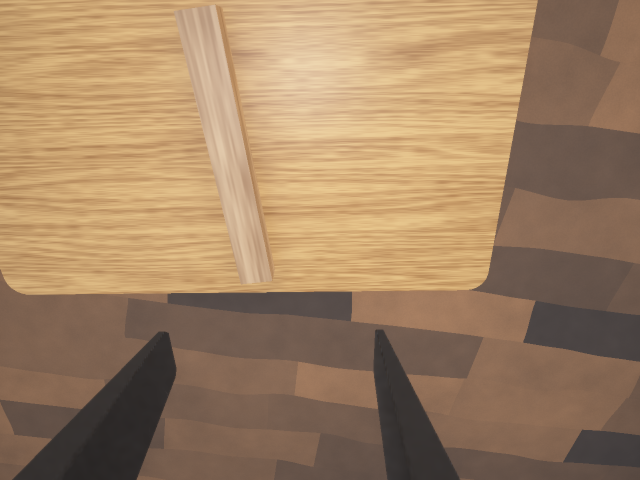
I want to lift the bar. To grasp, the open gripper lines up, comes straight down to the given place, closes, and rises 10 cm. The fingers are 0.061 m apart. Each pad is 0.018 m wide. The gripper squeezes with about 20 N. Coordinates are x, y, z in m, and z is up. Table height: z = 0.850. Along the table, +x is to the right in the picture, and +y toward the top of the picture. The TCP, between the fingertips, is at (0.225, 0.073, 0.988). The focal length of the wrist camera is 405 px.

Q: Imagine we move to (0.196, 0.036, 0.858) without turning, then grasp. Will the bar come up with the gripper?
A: Yes.
